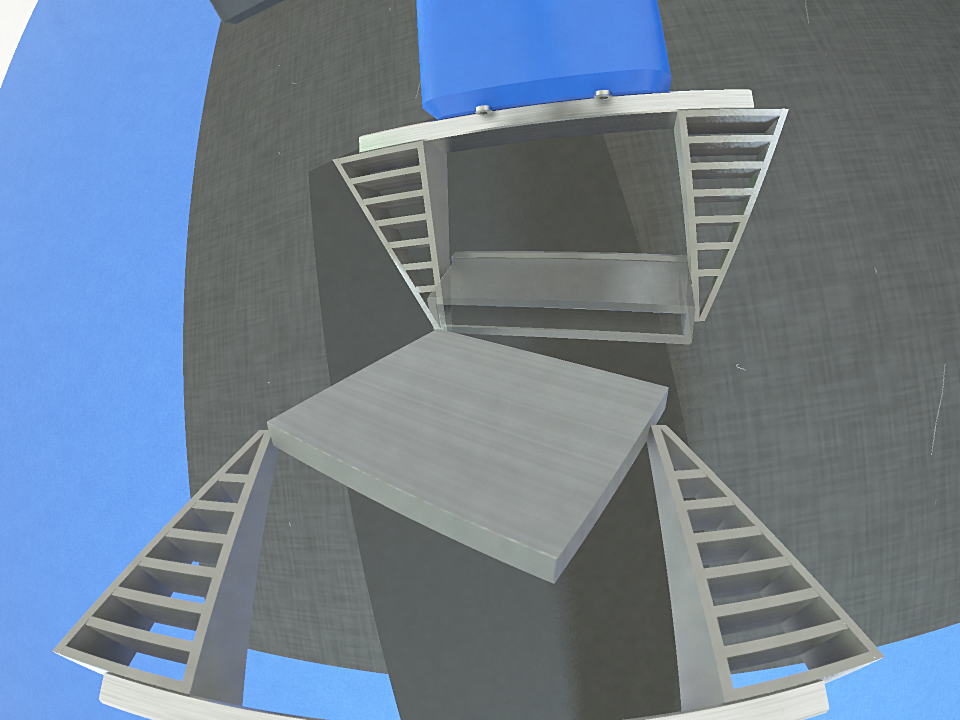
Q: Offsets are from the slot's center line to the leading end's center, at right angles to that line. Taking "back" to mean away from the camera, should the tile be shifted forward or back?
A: forward

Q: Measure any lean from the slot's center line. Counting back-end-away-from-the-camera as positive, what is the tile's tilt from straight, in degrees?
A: -7 degrees

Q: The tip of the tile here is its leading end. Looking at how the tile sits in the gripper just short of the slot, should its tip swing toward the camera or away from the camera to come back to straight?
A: Its tip should swing 7° toward the camera.

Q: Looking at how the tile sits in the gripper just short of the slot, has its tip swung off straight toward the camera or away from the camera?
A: Its tip has swung 7° away from the camera.

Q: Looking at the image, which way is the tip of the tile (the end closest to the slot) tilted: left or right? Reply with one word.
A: right

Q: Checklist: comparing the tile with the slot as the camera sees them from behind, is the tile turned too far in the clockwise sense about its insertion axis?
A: Yes
